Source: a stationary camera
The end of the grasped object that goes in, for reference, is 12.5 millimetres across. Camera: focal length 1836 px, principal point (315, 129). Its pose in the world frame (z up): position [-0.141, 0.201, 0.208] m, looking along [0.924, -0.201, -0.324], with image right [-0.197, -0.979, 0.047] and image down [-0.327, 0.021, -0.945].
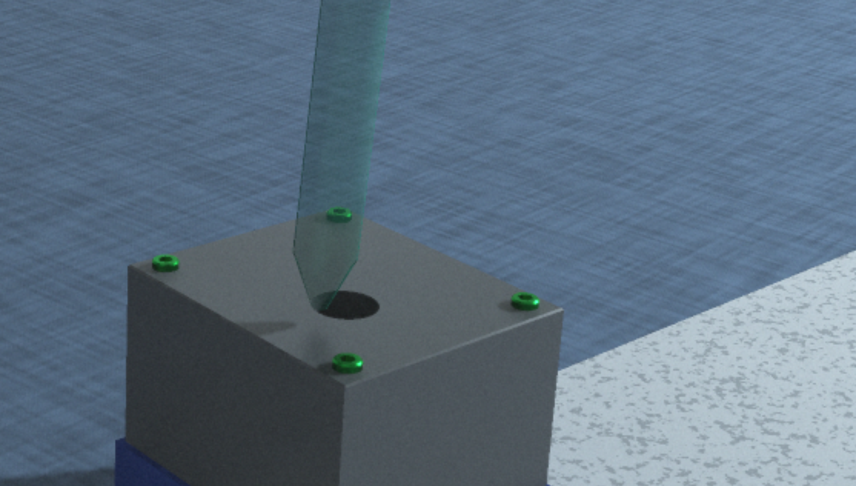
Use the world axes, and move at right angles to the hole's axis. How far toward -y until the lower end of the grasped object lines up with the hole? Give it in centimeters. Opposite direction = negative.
0.68
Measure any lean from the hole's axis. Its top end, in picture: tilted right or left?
right
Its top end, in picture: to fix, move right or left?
left
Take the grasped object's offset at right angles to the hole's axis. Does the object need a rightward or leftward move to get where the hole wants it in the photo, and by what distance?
Rightward, 5.0 mm
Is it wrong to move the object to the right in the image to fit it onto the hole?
No
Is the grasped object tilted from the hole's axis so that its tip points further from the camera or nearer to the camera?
further
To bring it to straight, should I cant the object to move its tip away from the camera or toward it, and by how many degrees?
Tip toward the camera, 3°
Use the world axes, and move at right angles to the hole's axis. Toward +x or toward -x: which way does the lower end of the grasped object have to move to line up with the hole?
+x
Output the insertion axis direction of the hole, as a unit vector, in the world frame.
[0.00, 0.00, -1.00]
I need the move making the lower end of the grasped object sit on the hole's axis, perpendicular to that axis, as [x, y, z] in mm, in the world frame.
[7.0, -6.8, 0.0]
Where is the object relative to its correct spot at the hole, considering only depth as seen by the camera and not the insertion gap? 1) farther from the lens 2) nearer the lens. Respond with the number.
2
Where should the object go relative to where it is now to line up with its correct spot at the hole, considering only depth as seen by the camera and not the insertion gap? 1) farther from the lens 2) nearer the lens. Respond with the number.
1
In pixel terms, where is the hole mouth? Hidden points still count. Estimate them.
(345, 304)
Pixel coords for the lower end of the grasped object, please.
(319, 306)
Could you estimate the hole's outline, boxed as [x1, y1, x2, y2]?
[310, 290, 379, 319]
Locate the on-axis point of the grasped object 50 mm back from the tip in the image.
(348, 62)
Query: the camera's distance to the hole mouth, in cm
36.2 cm
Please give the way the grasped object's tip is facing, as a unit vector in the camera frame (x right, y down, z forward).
[-0.11, 0.92, 0.37]
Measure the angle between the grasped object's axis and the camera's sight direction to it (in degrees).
63°
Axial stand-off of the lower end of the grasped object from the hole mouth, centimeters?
0.31 cm
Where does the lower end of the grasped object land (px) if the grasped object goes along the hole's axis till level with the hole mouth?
(318, 321)
